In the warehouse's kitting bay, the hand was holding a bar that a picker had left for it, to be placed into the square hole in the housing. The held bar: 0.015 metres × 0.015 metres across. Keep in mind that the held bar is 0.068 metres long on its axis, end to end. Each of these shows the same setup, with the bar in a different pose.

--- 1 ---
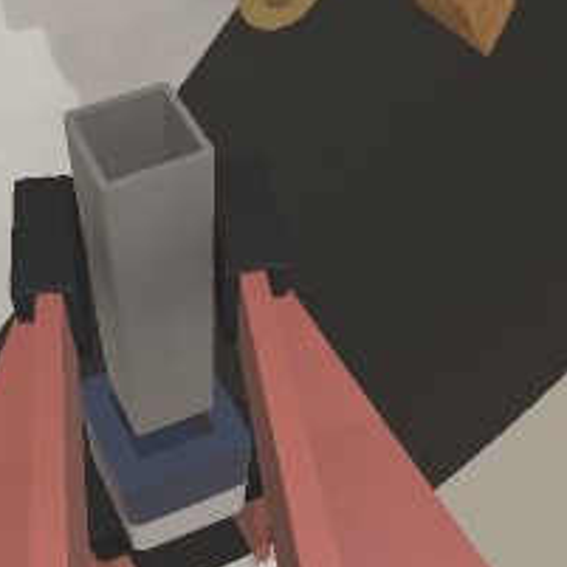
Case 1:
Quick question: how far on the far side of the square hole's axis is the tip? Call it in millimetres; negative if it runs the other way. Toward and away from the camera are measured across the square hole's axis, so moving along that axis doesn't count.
0
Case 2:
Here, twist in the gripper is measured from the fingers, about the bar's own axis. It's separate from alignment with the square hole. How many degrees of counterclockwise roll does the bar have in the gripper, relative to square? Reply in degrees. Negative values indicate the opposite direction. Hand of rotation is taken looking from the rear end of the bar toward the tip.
+18
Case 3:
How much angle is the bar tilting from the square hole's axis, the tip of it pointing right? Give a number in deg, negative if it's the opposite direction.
0
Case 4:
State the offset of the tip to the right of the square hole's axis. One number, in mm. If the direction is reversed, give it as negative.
0
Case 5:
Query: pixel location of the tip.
[159, 389]
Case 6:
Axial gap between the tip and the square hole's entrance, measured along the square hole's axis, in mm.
10 mm

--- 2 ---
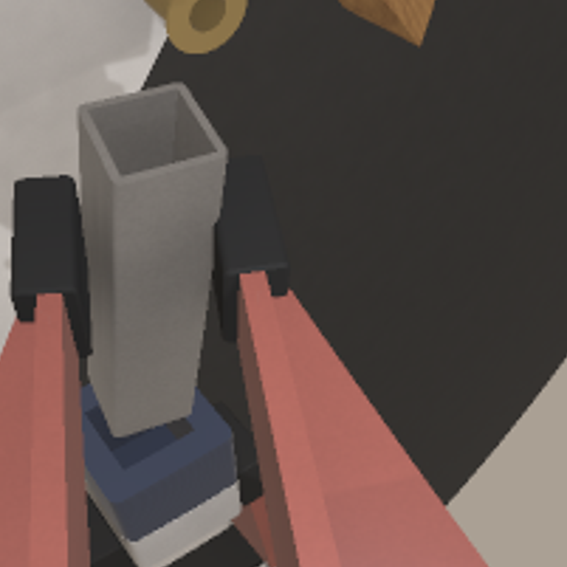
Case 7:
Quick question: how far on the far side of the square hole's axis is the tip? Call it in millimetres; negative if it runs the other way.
0
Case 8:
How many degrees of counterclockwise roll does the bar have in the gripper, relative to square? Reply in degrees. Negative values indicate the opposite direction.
+17
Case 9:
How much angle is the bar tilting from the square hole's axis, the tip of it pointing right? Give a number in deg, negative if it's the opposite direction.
-8
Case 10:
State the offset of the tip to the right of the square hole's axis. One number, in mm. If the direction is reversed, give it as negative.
+2
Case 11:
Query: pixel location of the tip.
[139, 393]
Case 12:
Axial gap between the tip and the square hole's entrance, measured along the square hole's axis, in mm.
10 mm

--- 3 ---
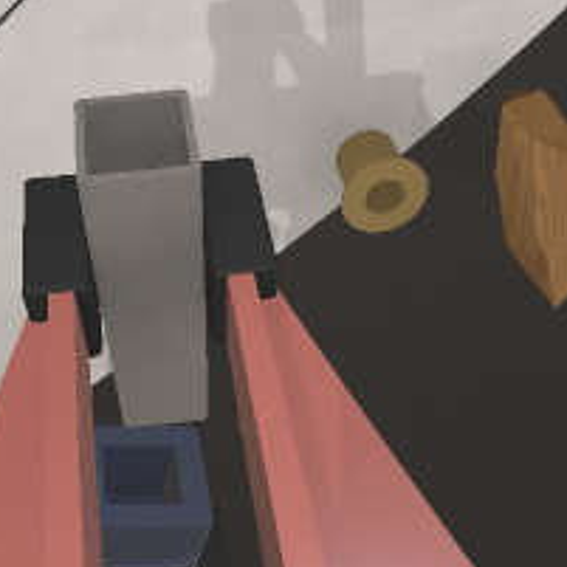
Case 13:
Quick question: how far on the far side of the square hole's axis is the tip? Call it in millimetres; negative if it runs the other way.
0
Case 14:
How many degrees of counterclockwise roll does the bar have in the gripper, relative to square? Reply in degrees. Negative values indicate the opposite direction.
0
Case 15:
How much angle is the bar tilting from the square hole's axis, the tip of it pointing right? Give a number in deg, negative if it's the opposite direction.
+9
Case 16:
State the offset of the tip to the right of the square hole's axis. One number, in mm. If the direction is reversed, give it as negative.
0
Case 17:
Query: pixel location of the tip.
[162, 388]
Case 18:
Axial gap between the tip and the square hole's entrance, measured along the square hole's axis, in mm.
29 mm

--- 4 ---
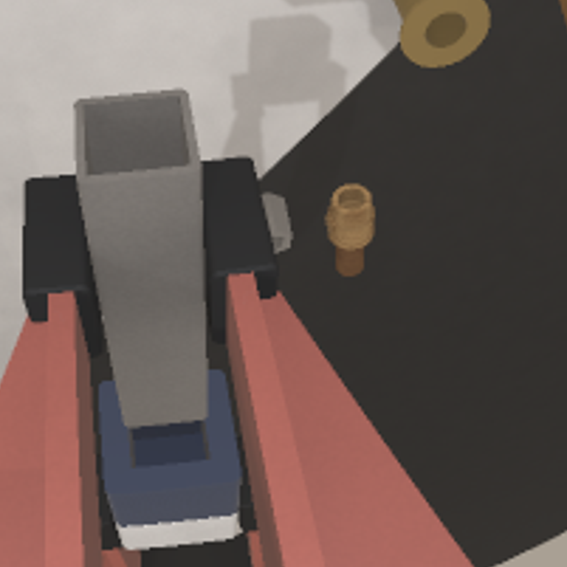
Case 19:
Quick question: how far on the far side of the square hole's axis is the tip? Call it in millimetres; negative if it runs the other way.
0
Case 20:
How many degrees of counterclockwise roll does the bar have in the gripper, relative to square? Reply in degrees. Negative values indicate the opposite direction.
0
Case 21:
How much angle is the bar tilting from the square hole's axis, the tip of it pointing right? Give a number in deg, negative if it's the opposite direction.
0
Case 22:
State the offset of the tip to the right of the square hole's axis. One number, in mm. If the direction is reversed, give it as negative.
0
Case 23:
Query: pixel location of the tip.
[162, 388]
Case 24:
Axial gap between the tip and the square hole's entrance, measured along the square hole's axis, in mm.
19 mm

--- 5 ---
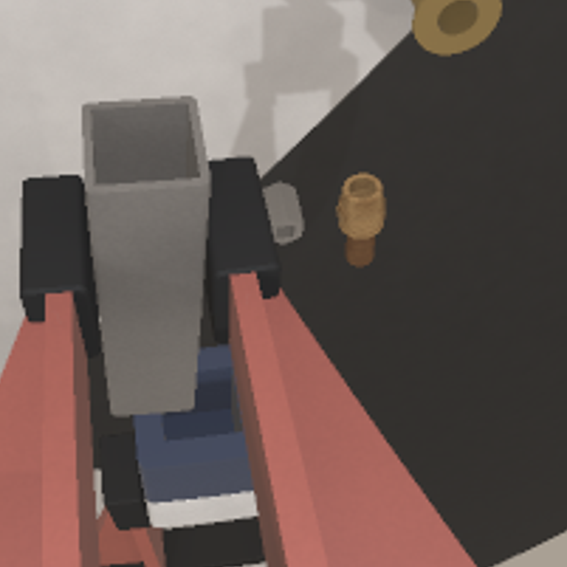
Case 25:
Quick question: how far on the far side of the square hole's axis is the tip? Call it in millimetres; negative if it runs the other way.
-2
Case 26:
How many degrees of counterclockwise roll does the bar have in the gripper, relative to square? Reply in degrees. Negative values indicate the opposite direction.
0
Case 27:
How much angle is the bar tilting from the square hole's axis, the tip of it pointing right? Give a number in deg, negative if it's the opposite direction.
-3
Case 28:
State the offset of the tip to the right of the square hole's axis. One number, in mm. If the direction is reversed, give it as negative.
-9
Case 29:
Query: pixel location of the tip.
[149, 377]
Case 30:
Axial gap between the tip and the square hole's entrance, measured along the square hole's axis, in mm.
16 mm

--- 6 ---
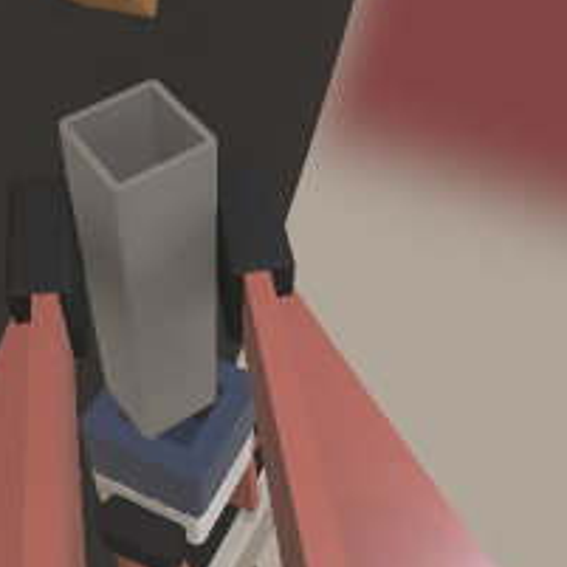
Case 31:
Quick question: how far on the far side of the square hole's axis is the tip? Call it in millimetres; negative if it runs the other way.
-3
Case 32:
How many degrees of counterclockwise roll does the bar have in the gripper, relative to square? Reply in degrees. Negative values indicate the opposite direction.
+27
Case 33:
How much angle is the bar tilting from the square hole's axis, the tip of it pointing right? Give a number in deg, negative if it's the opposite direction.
0
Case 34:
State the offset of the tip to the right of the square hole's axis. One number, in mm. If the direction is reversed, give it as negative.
-2
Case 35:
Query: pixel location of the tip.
[160, 390]
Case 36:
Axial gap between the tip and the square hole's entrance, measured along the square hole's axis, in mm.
10 mm

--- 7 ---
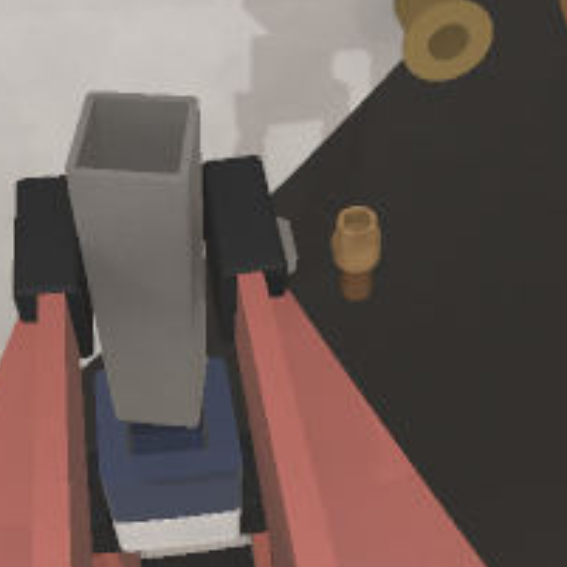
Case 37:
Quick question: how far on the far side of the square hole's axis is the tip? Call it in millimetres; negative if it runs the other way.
0
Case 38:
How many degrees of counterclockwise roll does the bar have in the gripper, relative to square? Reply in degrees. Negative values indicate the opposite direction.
-13
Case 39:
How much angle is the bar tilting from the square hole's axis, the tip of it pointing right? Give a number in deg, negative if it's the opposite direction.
0
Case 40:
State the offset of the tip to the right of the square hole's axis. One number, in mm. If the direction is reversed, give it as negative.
0
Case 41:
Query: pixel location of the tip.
[162, 388]
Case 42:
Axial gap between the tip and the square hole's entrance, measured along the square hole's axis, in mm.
12 mm

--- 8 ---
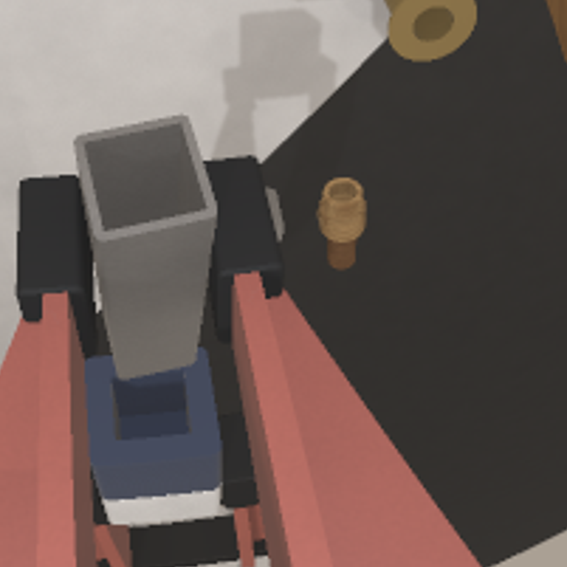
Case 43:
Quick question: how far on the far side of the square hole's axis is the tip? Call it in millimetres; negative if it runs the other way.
+4
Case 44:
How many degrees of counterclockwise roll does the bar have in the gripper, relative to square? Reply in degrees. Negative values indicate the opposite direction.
+8
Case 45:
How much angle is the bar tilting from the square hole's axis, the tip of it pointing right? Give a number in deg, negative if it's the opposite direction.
-1
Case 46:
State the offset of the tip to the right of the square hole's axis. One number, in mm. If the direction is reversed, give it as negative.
+1
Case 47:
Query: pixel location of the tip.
[148, 336]
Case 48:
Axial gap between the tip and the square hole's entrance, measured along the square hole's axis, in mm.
21 mm
